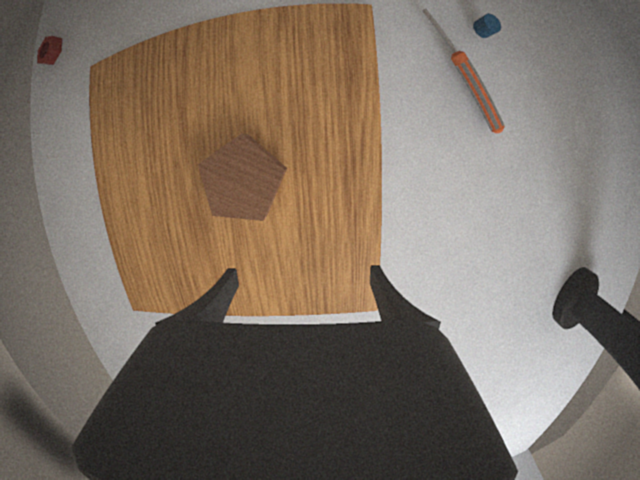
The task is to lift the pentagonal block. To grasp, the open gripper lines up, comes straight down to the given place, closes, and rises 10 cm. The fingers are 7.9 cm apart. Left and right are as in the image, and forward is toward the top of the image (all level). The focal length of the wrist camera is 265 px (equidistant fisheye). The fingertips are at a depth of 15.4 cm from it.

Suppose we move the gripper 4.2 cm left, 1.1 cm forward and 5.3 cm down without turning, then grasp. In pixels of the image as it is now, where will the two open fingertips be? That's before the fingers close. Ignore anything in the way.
(205, 231) and (303, 228)

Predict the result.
The fingers miss it, and close on air.
